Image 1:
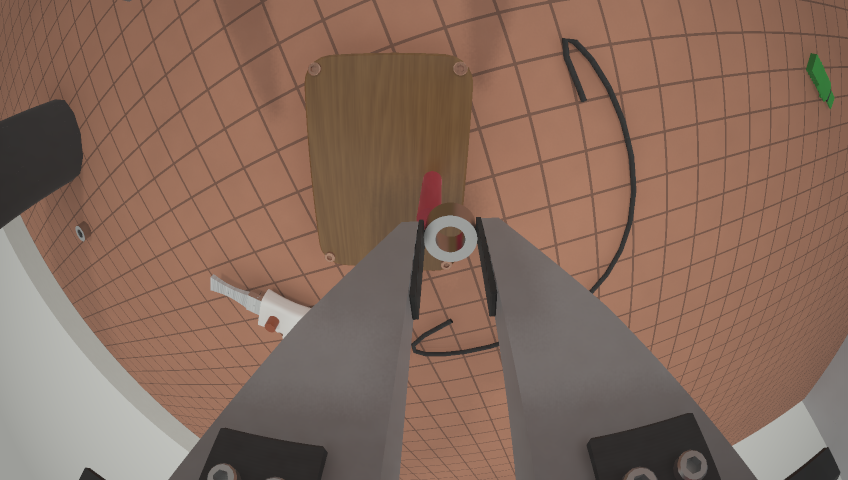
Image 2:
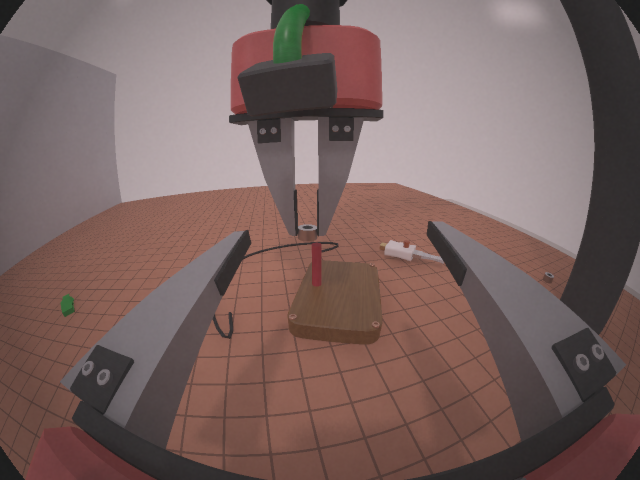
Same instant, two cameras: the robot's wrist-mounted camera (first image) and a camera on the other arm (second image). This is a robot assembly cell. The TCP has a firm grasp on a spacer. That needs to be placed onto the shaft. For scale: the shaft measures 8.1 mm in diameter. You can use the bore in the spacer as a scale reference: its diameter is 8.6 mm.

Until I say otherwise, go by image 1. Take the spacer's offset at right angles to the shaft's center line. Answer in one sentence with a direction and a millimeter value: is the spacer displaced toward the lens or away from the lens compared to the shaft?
It is displaced 1.2 mm toward the lens.

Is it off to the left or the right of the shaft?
right

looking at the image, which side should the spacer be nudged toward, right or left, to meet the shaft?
left
